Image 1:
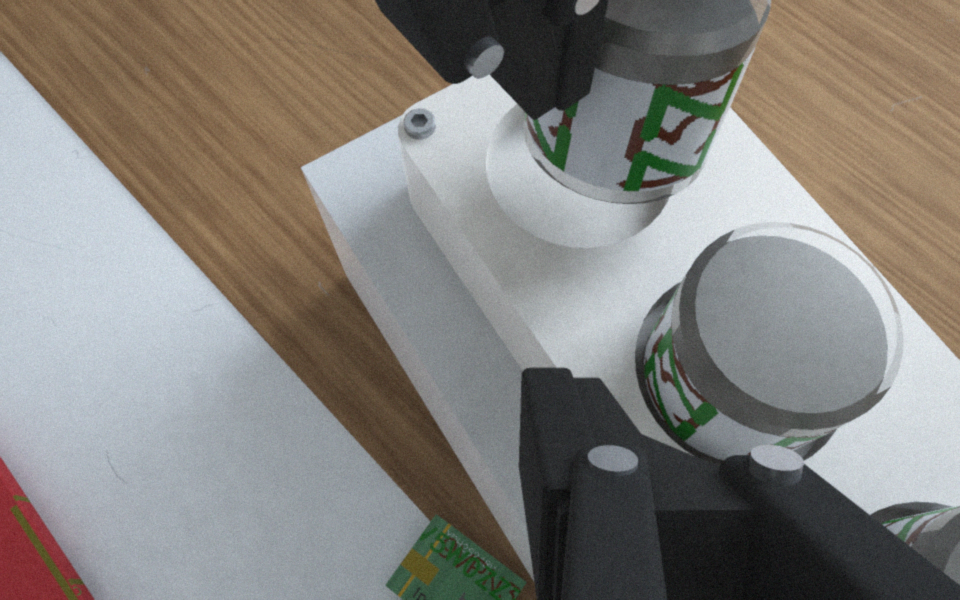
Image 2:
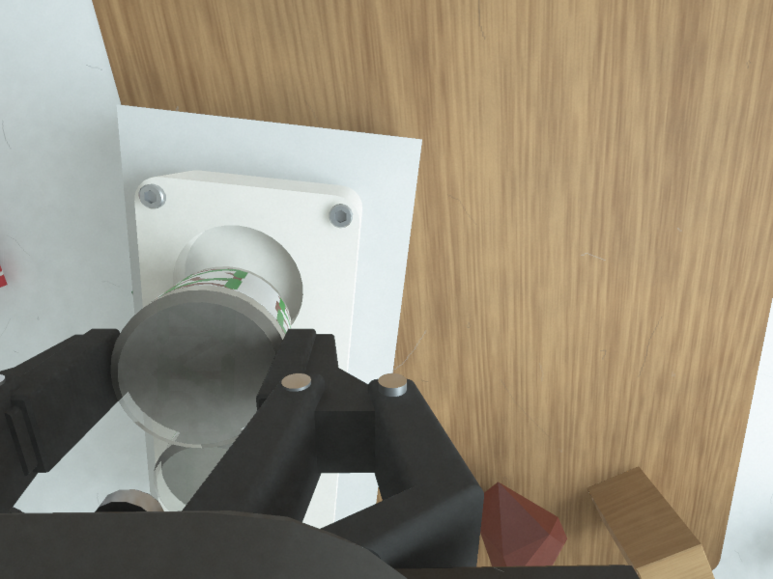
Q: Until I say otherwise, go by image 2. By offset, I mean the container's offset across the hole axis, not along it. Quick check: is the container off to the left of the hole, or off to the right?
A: It's off to the right.
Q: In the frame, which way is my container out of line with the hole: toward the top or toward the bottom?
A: bottom
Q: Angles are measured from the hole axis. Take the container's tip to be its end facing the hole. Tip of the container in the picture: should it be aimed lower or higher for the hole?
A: higher
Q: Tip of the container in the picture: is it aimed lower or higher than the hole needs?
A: lower
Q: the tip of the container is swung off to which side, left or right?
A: left
